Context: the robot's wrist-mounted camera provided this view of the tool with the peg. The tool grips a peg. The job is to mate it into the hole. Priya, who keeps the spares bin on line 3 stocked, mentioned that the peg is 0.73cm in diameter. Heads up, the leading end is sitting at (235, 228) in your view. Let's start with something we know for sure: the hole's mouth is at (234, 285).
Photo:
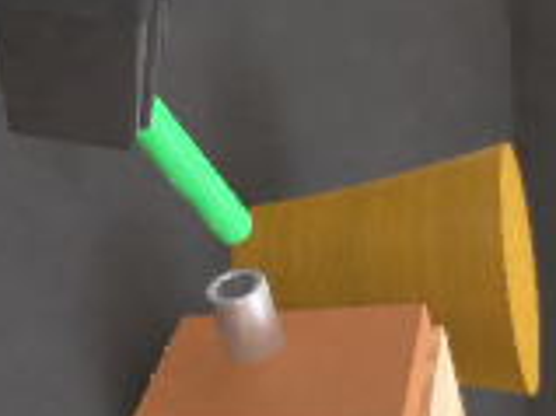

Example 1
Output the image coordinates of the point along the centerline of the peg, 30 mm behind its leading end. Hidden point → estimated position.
(166, 144)
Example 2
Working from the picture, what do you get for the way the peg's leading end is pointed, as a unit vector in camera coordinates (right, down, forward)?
[0.52, 0.46, 0.72]
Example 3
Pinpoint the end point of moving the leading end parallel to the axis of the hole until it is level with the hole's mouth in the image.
(253, 284)
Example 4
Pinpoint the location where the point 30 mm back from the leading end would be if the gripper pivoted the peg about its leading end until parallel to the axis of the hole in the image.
(188, 87)
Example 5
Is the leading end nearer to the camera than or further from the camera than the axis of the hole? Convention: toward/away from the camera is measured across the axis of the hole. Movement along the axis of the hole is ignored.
Nearer
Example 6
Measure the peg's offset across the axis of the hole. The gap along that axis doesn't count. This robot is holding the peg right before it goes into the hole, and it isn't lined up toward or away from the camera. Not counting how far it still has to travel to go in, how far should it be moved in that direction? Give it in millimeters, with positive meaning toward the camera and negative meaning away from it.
-2 mm
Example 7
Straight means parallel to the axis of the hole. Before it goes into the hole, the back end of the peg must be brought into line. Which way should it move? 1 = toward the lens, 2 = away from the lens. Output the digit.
2
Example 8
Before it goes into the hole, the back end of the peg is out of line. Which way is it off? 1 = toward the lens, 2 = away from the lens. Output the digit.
1
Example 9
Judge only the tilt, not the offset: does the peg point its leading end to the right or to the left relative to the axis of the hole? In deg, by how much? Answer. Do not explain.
Right, 13°
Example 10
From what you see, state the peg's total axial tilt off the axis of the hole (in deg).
29°
